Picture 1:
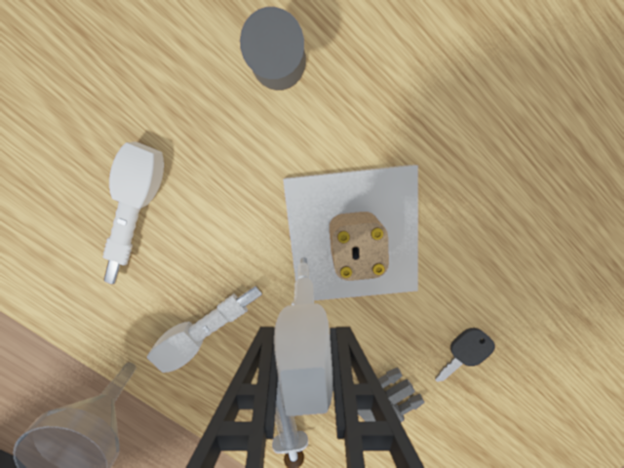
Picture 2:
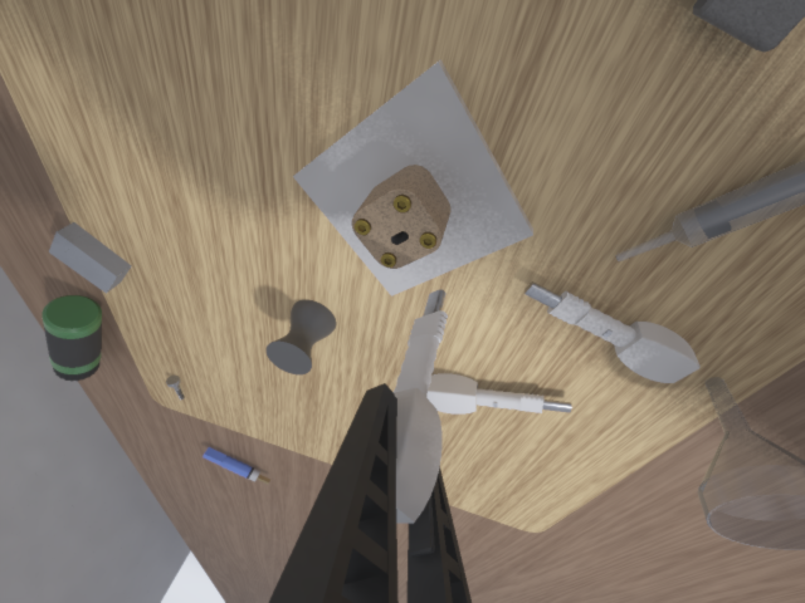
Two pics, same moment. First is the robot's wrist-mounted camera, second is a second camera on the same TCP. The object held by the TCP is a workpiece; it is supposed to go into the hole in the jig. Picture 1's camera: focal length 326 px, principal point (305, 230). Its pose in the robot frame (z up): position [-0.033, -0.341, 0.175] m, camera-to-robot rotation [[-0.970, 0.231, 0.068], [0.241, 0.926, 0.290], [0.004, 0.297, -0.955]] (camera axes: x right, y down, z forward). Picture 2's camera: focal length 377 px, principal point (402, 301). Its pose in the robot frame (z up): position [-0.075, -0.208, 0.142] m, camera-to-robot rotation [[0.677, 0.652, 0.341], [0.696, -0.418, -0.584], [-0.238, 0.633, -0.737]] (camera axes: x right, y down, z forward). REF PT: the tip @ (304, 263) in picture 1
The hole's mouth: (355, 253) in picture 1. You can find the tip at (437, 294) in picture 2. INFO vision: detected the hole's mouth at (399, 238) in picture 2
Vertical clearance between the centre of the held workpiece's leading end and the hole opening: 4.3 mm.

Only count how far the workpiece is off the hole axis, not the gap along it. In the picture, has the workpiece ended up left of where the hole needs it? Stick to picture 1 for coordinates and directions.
Yes

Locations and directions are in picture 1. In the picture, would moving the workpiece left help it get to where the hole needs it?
No

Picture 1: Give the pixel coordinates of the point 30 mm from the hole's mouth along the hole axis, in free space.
(367, 280)

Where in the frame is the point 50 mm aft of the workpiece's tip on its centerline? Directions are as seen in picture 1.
(304, 323)

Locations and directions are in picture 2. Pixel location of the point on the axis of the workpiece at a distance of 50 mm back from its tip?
(407, 403)

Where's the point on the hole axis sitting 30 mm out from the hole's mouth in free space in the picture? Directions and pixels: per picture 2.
(375, 288)

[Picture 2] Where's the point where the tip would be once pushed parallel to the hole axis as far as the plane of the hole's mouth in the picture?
(439, 287)

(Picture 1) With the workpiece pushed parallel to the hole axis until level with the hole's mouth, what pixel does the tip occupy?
(304, 260)
